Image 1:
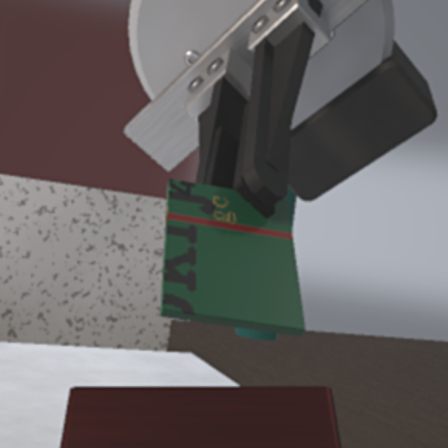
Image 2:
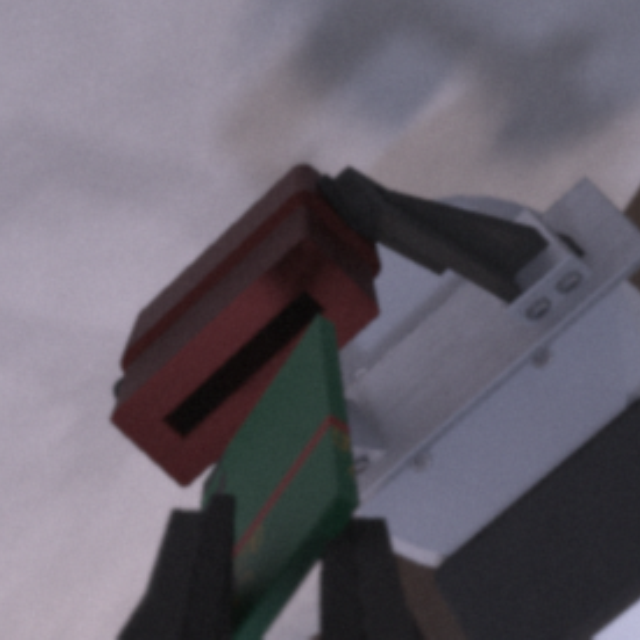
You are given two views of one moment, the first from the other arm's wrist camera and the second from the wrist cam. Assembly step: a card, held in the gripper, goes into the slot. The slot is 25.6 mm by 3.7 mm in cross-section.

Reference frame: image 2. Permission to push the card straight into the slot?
Not yet. Turn the card 13° clockwise, as seen from its tail end. Move the card 3.3 mm left and 4.2 mm to the far side. Then guide it straight in.
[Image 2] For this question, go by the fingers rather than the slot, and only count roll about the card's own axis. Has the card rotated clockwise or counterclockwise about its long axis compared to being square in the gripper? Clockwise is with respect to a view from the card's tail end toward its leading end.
Clockwise
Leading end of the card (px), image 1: (233, 323)
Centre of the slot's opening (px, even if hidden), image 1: (200, 414)
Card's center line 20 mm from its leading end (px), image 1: (229, 235)
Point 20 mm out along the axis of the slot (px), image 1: (200, 306)
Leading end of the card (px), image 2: (267, 403)
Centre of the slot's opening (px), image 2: (243, 366)
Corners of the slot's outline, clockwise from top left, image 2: (163, 420), (304, 290), (324, 310), (183, 439)
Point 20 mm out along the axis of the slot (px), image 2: (232, 451)
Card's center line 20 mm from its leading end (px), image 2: (266, 518)
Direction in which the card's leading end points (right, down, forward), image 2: [0.00, -0.20, 0.98]
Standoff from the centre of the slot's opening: 16.6 mm
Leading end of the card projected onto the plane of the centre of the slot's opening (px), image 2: (271, 338)
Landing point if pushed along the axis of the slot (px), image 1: (237, 414)
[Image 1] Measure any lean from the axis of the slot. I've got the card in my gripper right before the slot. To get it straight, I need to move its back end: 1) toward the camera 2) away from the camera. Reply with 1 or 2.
2
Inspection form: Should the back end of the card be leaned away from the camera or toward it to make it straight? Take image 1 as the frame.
The back end should be leaned 2° away from the camera.
